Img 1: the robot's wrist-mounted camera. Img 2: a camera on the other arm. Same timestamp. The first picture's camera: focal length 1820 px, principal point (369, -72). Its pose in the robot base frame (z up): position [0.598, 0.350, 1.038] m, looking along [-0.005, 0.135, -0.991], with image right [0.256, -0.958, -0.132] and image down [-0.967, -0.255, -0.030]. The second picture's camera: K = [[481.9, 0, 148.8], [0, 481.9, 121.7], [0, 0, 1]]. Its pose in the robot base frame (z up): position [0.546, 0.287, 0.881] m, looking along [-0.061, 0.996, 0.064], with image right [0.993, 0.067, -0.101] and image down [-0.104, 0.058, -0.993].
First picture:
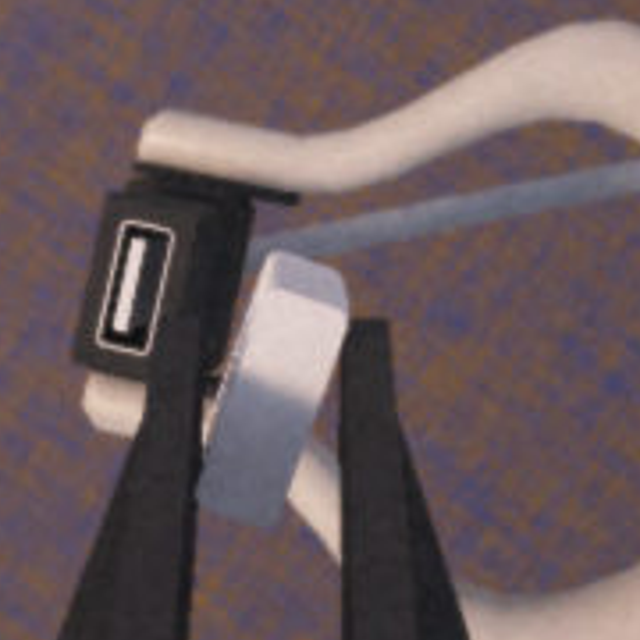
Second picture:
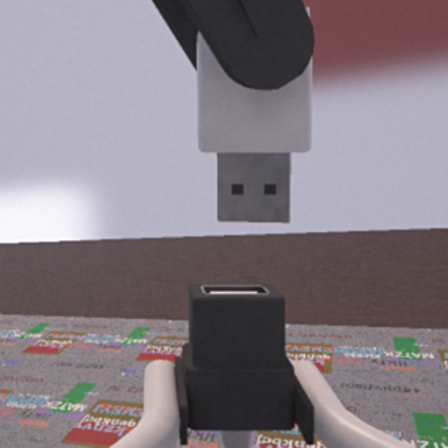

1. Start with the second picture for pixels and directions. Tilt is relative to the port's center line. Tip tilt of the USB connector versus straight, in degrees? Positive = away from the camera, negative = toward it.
+10°

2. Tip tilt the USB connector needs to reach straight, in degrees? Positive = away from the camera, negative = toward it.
-10°

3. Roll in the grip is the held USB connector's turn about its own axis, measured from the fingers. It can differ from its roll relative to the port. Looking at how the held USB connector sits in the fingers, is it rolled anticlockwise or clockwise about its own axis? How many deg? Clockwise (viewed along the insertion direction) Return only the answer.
clockwise, 19 deg
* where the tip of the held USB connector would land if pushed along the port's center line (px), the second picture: (254, 320)
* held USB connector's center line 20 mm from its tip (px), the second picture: (252, 102)
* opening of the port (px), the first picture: (135, 287)
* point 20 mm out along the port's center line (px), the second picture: (233, 192)
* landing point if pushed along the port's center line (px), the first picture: (301, 322)
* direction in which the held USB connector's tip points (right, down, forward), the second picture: [0.02, 0.99, 0.10]
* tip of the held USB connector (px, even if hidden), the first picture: (274, 338)
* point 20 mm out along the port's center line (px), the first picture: (84, 301)
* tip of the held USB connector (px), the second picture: (252, 218)

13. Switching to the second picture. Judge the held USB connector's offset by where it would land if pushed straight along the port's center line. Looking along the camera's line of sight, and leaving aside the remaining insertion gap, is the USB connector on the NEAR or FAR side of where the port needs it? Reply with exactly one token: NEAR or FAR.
NEAR

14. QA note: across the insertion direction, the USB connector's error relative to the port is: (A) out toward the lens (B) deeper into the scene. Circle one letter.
A
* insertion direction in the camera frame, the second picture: [0.00, 1.00, -0.06]
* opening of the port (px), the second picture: (234, 290)

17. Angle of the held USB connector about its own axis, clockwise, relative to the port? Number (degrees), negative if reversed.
+8

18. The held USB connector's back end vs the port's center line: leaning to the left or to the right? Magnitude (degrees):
right, 1 deg
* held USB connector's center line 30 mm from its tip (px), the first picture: (272, 396)
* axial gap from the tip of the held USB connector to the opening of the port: 17.0 mm

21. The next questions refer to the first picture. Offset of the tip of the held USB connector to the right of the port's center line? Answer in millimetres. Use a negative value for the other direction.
+17.6
